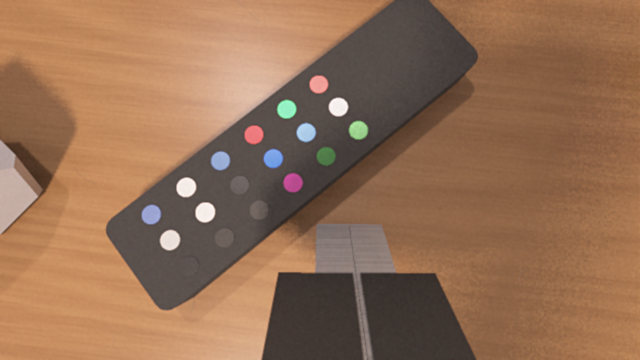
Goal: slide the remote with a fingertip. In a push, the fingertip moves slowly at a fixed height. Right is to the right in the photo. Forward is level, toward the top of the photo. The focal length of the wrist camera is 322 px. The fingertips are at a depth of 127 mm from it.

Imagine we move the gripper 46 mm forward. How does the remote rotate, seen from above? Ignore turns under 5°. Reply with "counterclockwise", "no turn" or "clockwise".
counterclockwise
